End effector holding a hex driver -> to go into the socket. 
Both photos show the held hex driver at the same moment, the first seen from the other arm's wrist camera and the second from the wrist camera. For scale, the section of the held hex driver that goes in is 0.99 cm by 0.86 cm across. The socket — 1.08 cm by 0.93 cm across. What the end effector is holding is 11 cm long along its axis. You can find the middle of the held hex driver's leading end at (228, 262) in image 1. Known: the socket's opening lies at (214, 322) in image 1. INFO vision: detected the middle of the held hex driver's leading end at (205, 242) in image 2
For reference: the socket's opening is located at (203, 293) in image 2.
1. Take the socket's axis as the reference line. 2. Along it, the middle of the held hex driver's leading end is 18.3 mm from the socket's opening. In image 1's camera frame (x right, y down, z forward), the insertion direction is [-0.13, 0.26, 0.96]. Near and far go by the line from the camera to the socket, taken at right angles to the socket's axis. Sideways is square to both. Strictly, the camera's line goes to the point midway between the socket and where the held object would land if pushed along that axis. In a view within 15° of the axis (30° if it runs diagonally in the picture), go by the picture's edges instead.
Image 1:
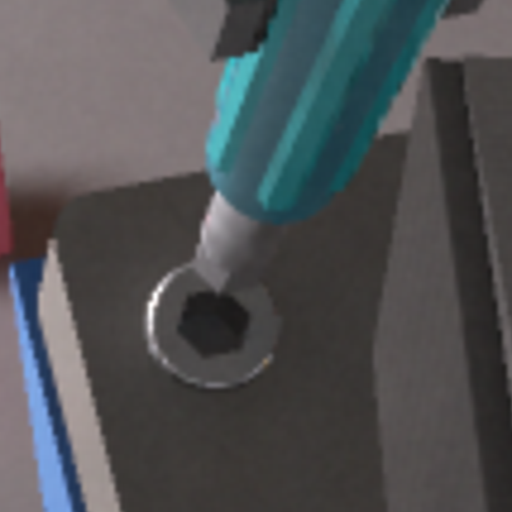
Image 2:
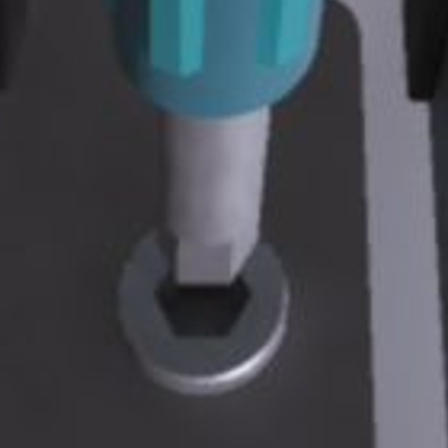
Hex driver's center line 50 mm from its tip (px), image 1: (291, 121)
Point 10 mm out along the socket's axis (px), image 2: (205, 252)
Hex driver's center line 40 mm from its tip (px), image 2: (215, 16)
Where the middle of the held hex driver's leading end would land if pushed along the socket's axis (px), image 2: (202, 319)
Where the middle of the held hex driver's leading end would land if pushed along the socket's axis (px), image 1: (209, 304)

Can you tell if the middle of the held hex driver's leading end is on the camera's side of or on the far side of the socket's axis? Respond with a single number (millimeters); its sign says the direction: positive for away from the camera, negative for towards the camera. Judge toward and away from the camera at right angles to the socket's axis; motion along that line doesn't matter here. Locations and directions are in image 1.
2

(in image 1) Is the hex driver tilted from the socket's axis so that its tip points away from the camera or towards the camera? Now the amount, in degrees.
0°

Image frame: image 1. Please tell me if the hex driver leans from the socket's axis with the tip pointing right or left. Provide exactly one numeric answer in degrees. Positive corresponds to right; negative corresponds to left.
0

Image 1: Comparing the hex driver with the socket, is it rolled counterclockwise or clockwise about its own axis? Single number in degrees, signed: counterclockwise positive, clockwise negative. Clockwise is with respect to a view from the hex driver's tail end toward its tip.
0
